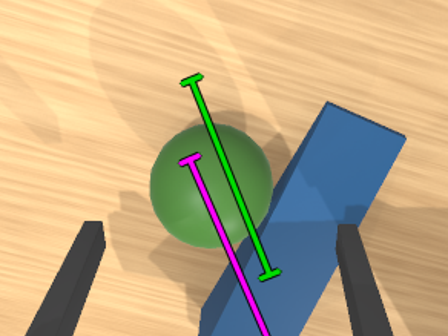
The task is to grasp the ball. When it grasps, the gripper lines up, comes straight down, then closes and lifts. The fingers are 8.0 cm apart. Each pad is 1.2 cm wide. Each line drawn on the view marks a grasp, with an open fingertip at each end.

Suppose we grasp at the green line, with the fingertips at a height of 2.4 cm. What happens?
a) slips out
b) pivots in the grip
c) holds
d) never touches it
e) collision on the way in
c
